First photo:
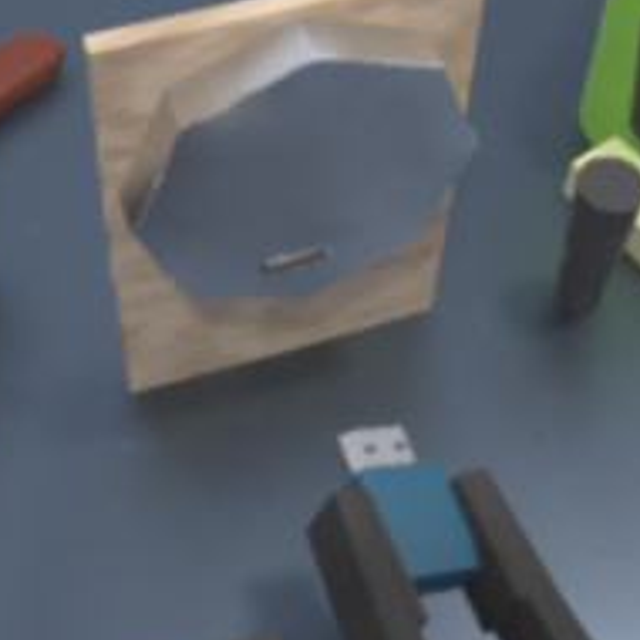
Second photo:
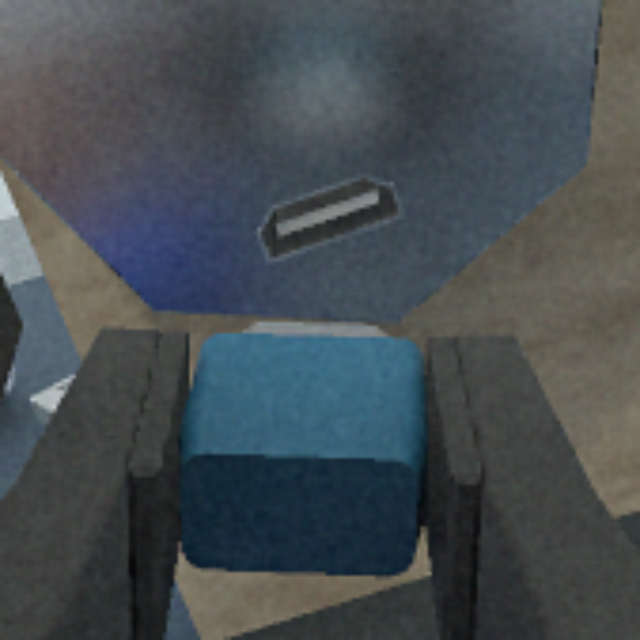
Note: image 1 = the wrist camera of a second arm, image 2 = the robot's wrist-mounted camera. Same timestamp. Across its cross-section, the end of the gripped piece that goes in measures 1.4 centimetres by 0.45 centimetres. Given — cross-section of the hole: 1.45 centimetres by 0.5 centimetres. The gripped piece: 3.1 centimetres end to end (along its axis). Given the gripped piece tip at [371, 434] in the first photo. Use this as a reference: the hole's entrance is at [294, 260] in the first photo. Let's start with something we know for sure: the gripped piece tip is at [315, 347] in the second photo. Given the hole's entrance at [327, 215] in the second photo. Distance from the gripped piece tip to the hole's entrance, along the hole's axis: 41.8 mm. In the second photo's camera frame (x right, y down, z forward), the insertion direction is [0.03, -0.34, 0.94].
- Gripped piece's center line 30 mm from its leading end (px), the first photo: [431, 581]
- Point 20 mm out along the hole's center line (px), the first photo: [330, 341]
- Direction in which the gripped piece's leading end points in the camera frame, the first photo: [-0.26, -0.64, 0.72]
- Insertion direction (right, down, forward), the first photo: [-0.29, -0.63, 0.72]
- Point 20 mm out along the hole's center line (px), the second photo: [325, 274]
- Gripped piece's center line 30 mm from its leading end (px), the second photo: [298, 512]
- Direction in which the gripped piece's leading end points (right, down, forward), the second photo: [0.06, -0.36, 0.93]
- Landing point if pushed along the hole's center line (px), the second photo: [320, 208]
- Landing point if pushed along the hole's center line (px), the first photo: [292, 258]
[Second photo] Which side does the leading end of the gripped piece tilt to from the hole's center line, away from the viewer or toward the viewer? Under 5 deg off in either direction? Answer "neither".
neither
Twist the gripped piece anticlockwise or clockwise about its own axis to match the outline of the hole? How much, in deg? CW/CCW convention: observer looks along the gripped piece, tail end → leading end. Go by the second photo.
Anticlockwise, 21 deg
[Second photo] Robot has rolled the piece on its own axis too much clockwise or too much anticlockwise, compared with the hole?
clockwise
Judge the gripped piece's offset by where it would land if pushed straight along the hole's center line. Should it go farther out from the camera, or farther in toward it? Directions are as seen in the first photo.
Farther out from the camera, 1.0 mm.
